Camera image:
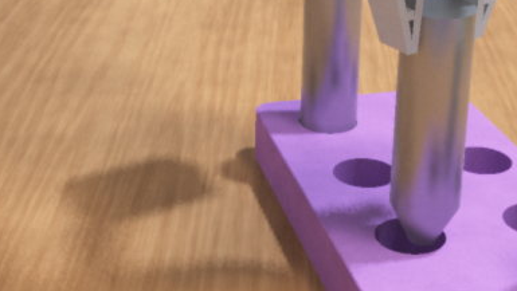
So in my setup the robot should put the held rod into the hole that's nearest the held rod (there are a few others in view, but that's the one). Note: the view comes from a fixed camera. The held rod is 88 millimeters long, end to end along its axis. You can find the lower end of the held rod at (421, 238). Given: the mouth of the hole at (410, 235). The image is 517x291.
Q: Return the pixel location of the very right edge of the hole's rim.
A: (446, 238)
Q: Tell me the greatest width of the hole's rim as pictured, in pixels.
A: 72 px
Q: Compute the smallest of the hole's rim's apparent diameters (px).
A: 36 px
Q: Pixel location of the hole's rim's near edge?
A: (408, 254)
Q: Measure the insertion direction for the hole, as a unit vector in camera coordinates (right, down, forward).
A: [-0.04, 0.94, 0.33]
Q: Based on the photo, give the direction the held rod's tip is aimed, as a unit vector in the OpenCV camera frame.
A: [-0.04, 0.94, 0.33]
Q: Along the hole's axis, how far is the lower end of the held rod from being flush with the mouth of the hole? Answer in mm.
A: 0 mm
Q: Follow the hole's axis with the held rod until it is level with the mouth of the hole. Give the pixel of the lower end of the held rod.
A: (421, 238)
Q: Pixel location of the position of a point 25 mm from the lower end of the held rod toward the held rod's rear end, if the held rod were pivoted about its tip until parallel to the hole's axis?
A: (426, 176)
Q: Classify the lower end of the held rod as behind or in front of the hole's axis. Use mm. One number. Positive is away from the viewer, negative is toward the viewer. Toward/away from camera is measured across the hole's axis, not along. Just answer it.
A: -2
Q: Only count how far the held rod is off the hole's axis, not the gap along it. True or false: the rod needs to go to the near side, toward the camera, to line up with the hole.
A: False
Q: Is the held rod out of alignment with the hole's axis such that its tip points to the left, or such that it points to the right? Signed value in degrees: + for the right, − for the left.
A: 0
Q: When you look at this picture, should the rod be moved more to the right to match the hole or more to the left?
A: left
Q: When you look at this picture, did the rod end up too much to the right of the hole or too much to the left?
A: right
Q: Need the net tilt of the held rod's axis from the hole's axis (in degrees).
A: 0 degrees
